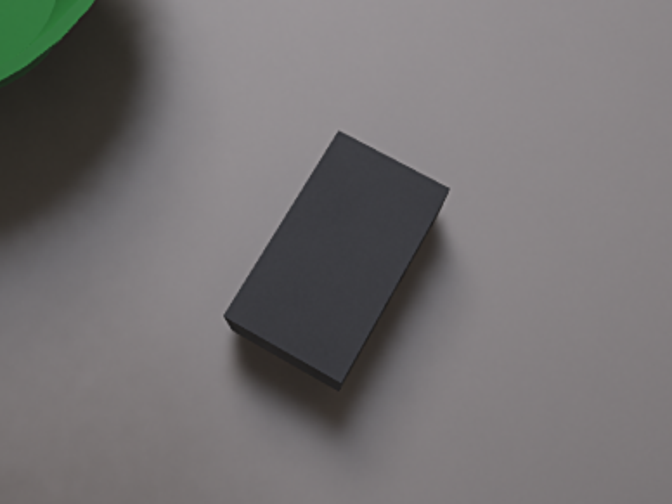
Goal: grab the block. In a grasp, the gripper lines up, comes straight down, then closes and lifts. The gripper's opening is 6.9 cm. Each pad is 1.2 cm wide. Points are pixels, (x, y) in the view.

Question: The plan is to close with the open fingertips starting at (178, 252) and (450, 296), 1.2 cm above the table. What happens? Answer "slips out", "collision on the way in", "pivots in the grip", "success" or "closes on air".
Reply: success
